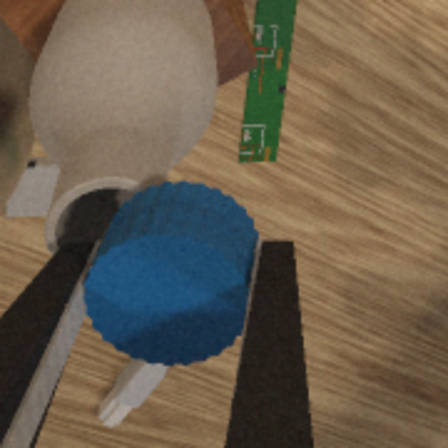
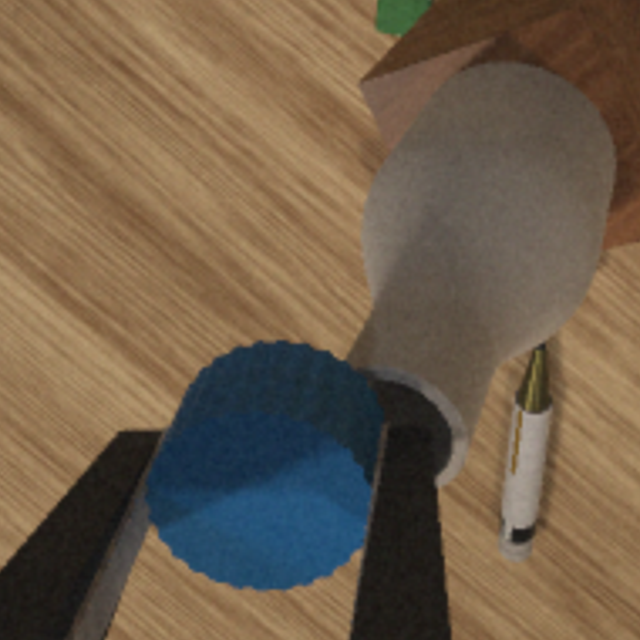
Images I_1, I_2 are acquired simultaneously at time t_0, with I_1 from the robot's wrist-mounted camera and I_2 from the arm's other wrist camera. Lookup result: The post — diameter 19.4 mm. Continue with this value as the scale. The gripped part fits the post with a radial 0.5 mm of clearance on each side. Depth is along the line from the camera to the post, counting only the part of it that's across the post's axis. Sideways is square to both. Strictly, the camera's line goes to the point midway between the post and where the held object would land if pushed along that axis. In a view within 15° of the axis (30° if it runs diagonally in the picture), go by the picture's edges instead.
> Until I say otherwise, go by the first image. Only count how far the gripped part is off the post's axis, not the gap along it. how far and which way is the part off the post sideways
13 mm right
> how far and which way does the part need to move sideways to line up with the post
13 mm left
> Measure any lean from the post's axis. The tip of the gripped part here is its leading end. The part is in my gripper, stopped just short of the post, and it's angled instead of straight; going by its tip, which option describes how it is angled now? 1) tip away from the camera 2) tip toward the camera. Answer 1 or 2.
2
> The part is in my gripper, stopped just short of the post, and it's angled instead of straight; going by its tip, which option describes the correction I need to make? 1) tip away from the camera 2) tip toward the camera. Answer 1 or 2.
1
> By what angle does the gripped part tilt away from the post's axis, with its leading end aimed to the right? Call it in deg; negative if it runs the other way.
13
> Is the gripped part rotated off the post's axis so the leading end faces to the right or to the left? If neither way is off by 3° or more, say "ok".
Right
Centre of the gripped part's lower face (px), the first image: (184, 244)
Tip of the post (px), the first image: (106, 228)
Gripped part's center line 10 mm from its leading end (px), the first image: (169, 295)
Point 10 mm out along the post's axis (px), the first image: (99, 276)
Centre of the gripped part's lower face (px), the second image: (283, 426)
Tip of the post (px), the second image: (392, 432)
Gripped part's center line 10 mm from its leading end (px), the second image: (262, 495)
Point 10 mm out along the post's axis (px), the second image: (362, 500)
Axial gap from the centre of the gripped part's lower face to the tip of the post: 4 mm
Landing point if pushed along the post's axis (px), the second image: (298, 401)
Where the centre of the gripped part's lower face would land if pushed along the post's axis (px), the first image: (184, 226)
